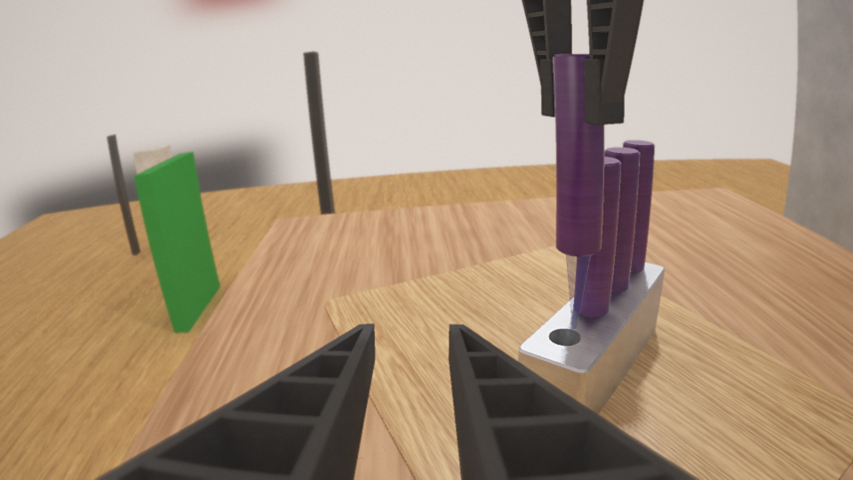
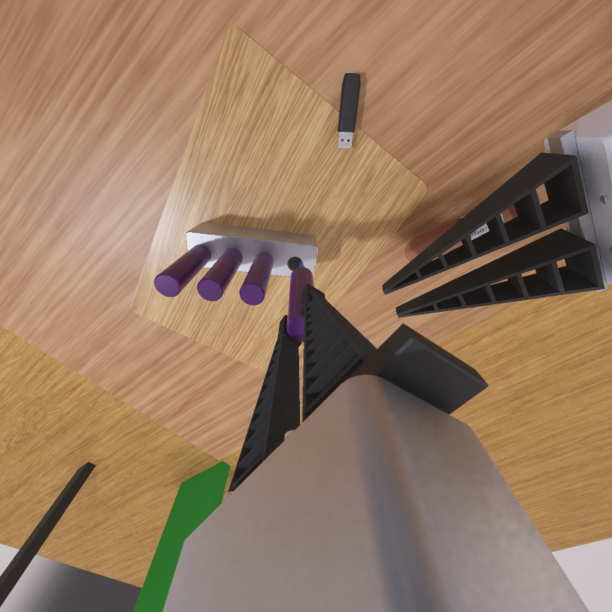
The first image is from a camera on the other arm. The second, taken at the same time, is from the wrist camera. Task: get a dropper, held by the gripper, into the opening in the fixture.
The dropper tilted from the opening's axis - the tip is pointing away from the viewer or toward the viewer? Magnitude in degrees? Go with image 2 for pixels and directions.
1.1 degrees toward
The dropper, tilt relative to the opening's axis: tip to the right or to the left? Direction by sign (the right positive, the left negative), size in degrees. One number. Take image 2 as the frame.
-0.4
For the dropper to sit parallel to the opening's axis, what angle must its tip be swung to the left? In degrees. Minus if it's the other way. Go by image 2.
-0.4
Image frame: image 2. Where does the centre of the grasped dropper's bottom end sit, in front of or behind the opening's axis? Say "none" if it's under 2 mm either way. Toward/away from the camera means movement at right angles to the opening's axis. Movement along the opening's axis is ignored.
in front
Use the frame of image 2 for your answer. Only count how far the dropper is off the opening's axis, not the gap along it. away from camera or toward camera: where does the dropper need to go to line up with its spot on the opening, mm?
away from camera, 5.8 mm
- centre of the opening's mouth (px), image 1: (564, 336)
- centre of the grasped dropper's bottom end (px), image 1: (574, 327)
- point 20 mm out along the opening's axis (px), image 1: (568, 297)
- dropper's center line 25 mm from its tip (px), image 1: (577, 273)
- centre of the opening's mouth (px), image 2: (295, 264)
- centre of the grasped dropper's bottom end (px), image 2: (301, 261)
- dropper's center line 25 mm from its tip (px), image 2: (301, 272)
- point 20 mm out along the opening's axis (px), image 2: (294, 271)
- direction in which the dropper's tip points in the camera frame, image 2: [-0.01, -0.52, 0.86]
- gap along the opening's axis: 9.6 mm
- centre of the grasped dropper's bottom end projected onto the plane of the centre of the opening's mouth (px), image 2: (301, 258)
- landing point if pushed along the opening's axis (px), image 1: (572, 346)
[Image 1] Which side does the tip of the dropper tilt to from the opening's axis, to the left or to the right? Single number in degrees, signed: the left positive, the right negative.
-1.1
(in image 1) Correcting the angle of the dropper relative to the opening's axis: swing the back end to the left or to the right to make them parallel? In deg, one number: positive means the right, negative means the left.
1.1
